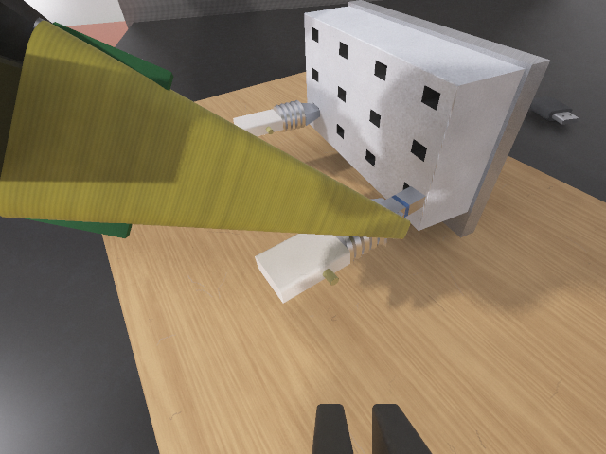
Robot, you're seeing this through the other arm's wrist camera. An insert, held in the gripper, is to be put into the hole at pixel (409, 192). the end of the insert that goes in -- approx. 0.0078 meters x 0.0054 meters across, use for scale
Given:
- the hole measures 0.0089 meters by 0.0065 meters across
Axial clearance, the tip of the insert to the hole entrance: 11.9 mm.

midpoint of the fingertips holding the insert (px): [382, 217]
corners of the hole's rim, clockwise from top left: [404, 181], [416, 192], [413, 203], [402, 192]
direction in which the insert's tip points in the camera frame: [0.84, -0.44, 0.32]
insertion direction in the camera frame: [0.91, -0.31, 0.27]
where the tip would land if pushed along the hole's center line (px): [441, 187]
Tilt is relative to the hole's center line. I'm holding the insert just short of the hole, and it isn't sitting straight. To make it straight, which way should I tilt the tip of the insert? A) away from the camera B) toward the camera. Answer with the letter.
B
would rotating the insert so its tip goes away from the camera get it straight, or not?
no
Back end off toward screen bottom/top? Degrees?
Toward screen bottom, 8°
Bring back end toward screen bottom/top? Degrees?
Toward screen top, 8°
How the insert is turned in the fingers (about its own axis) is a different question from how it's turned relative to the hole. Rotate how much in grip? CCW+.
+21°
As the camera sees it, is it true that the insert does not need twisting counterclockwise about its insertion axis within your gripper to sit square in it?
No
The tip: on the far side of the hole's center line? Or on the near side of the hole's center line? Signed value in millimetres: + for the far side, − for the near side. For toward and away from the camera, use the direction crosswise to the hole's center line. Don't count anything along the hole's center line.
-22.0
